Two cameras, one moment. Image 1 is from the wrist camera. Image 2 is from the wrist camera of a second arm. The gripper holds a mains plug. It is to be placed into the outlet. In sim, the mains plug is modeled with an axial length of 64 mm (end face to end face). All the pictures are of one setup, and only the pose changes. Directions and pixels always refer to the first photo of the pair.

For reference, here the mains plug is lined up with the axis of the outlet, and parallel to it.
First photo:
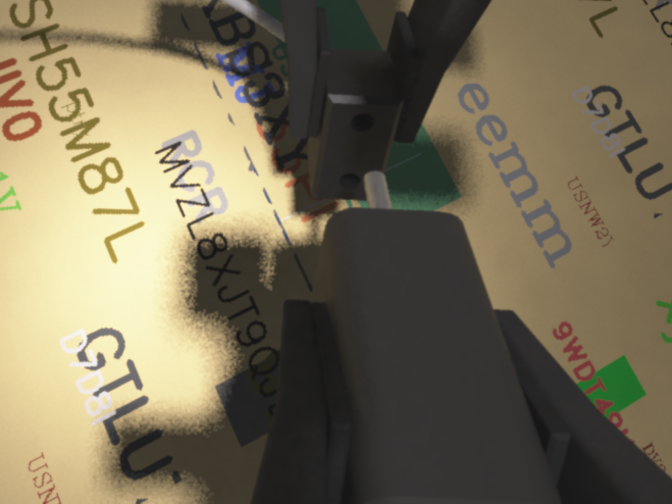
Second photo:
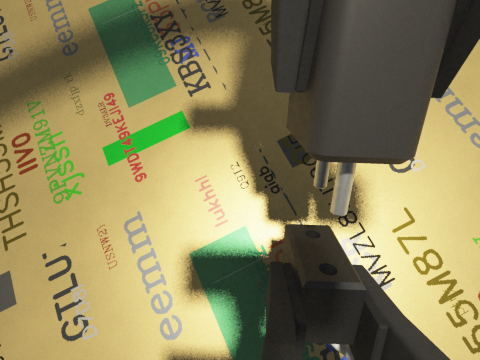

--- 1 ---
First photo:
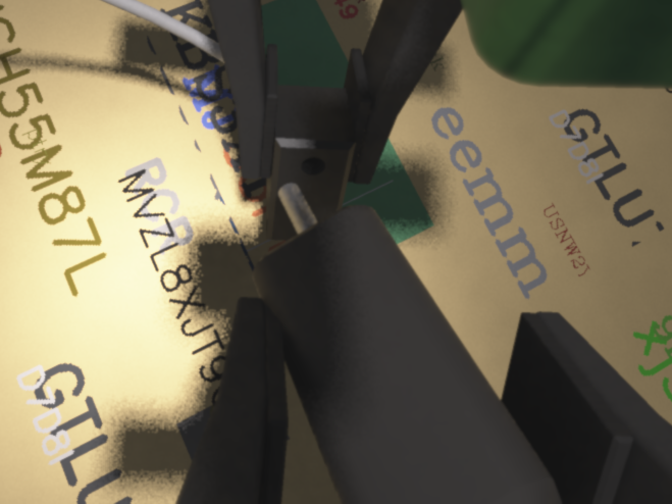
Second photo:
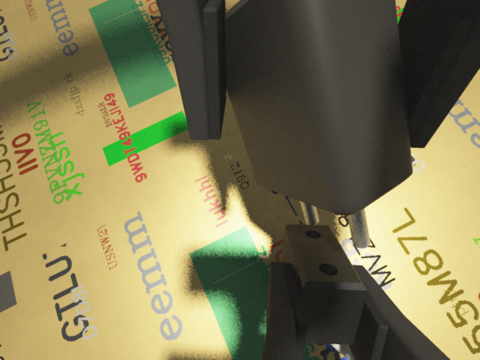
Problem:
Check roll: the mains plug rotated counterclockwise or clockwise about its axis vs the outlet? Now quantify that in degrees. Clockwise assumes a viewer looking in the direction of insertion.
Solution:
counterclockwise, 29.7°
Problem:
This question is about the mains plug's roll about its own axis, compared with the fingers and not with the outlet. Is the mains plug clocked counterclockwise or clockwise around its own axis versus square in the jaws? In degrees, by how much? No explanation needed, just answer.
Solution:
counterclockwise, 29.8°
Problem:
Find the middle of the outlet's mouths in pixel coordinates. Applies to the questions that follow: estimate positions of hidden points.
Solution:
(308, 196)
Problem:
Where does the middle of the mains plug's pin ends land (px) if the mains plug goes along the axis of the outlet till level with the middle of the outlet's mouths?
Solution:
(302, 181)

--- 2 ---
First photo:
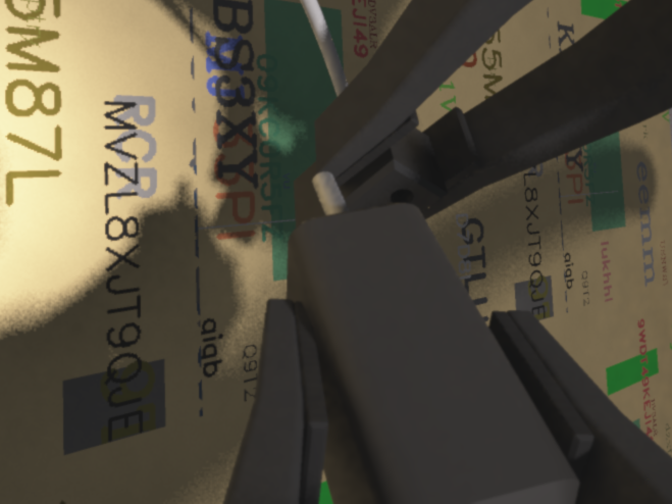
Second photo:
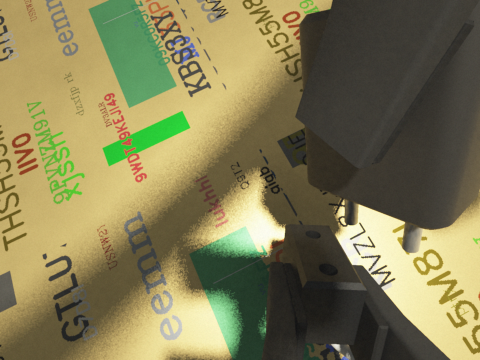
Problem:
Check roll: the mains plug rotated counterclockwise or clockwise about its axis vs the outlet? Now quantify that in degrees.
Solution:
counterclockwise, 37.5°
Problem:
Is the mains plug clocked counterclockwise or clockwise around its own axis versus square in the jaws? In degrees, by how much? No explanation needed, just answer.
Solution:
counterclockwise, 3.8°
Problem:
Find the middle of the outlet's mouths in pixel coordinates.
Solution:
(372, 219)
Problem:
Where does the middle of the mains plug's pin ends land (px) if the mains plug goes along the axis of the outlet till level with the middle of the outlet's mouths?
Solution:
(317, 187)
